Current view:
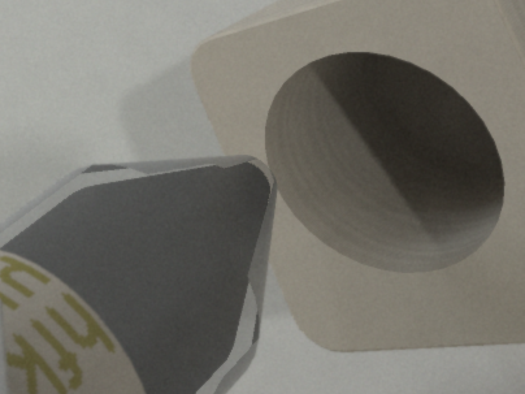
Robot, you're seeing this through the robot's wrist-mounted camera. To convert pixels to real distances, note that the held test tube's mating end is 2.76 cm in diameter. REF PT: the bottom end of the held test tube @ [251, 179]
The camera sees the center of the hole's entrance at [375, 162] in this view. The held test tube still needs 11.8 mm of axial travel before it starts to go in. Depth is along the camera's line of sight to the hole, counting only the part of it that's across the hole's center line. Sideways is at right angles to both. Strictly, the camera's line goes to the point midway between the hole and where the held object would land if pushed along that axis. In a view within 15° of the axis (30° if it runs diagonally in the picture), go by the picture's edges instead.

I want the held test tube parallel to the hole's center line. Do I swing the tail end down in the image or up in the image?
up

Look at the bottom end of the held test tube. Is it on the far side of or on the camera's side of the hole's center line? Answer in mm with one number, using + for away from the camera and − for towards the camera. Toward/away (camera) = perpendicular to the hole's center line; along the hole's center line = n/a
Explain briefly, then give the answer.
Tip at [251, 179], hole at [375, 162]
Gap along the axis ≈ 11.8 mm
Pushed straight in, it lands at [291, 149]
Its miss has a component of 51.1 px away from the camera
Scale that way ≈ 6.73 px/mm
Offset = 51.1 / 6.73 = 7.6 mm
=> +7.6

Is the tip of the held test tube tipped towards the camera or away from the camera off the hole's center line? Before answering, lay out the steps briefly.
Tip at [251, 179]
30 mm back along its center line: [115, 301]
If it were straight, that would be at [122, 277]
The difference has a component of 21.8 px away from the camera
At about 6.76 px/mm, that's 21.8 / 6.76 = 3.2 mm
Its tail end leans asin(3.2 / 30) = 6° that way, so its tip points towards the camera
=> towards

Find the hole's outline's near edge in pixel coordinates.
[461, 95]

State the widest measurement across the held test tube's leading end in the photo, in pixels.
59

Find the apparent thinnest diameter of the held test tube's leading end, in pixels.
41

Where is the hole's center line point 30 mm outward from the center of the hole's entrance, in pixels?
[268, 257]

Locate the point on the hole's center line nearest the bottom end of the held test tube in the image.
[337, 196]
